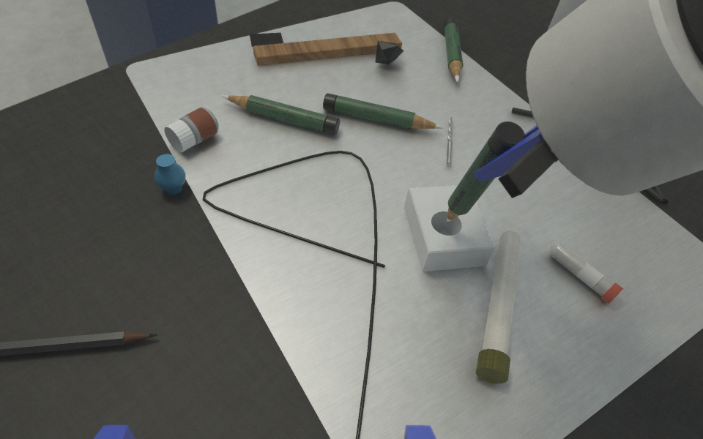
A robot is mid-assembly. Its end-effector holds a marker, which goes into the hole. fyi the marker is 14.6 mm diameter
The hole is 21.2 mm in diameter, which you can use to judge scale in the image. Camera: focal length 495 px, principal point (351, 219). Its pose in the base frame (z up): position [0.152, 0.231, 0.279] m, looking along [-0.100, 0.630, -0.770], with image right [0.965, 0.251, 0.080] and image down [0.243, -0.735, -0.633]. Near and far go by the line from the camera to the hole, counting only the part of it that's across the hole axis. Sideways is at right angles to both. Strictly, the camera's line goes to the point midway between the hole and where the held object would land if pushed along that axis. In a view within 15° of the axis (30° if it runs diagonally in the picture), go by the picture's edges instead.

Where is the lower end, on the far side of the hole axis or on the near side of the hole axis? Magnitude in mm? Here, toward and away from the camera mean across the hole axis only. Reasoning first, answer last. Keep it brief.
Lower end at (447, 220), hole at (446, 223)
Gap along the axis ≈ 4.4 mm
Pushed straight in, it lands at (445, 225)
Its miss has a component of 1.9 px to the near side
Scale that way ≈ 1.1 px/mm
Offset = 1.9 / 1.1 = 1.7 mm
So: near side, 1.7 mm

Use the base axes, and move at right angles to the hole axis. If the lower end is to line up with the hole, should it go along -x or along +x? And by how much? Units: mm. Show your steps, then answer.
Move right ≈ 0.1 mm, along [0.99, -0.13, 0.00]
Move to the far side ≈ 1.7 mm, along [0.13, 0.99, 0.00]
x: 0.1 × 0.99 + 1.7 × 0.13 = 0.3 mm
So: +x, 0.3 mm

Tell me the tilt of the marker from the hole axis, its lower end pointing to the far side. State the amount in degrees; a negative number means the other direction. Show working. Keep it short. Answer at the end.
If it were straight, the marker would be seen about 42° from end-on
It's seen about 29° from end-on
Its top leans 42 - 29 = 13° to the near side, so its lower end points to the far side
So: 13

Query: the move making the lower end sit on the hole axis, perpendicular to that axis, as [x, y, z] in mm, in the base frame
[0.3, 1.7, 0.0]

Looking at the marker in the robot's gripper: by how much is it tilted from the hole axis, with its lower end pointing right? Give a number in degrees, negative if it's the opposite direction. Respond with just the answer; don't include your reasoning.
-8

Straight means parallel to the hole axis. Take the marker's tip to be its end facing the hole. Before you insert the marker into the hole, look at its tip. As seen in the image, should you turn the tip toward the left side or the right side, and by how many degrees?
The right side, 8 degrees

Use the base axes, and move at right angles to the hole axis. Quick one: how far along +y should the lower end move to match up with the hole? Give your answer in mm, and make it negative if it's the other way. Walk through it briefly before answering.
Move right ≈ 0.1 mm, along [0.99, -0.13, 0.00]
Move to the far side ≈ 1.7 mm, along [0.13, 0.99, 0.00]
y: 0.1 × -0.13 + 1.7 × 0.99 = 1.7 mm
So: 1.7

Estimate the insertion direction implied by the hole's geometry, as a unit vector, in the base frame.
[0.00, 0.00, -1.00]

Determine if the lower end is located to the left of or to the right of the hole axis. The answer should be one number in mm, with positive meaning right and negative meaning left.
-0.1

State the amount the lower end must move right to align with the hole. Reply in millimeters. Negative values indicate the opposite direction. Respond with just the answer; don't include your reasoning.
0.1

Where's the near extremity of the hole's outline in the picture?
(442, 234)

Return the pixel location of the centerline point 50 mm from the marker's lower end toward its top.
(472, 186)

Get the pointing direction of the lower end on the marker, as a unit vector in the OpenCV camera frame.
[-0.11, 0.40, 0.91]

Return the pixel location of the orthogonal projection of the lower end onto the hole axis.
(448, 219)
